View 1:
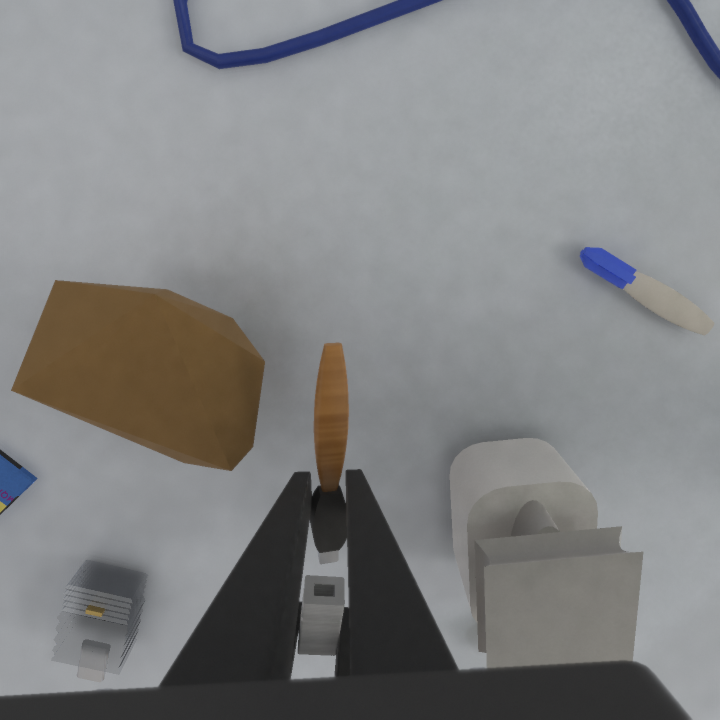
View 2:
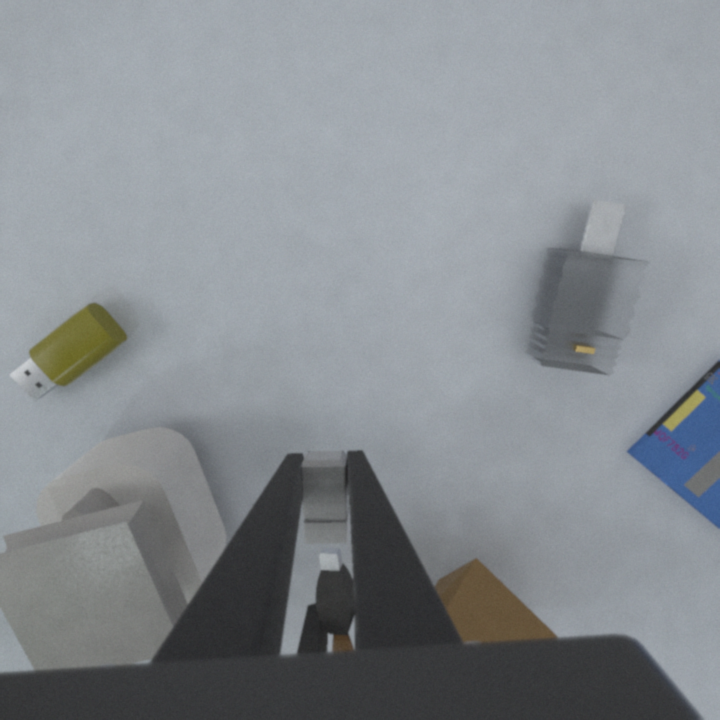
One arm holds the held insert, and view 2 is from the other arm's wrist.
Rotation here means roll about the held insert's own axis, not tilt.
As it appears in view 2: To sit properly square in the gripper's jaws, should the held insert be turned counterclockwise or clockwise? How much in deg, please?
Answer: counterclockwise, 11°

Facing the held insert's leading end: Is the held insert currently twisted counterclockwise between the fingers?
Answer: no

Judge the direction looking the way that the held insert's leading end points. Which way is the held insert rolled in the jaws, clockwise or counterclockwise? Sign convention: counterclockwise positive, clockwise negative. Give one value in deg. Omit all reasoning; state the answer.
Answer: 11
